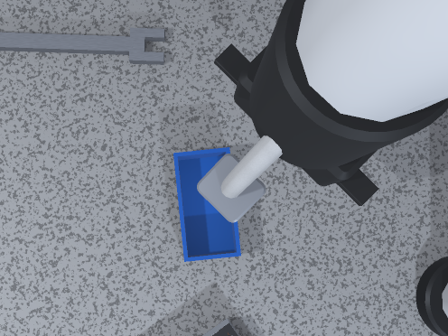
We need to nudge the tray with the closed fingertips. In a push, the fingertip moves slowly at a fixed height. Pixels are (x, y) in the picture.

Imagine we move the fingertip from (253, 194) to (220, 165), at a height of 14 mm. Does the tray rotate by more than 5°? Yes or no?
Yes
